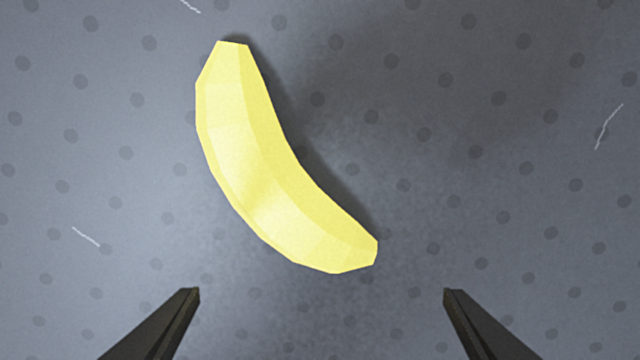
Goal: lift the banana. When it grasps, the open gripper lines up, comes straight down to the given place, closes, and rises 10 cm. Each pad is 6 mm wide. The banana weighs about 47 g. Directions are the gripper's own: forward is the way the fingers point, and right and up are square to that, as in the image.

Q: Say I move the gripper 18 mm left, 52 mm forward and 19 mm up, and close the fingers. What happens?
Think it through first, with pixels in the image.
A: Open fingertips: (185, 182) and (365, 183)
Their height above the table: 9 mm
Way in: clear.
The fingers overlap it by 18 mm from their tips.
Width at the pads: 40 mm
Once gripped, the pads press on it about 15° from head-on.
Weight: about 47 g
Center of mass: (275, 179), 3 mm horizontally from the middle of where it's gripped
The pads can hold that.
Answer: It's held firmly, and lifts cleanly.
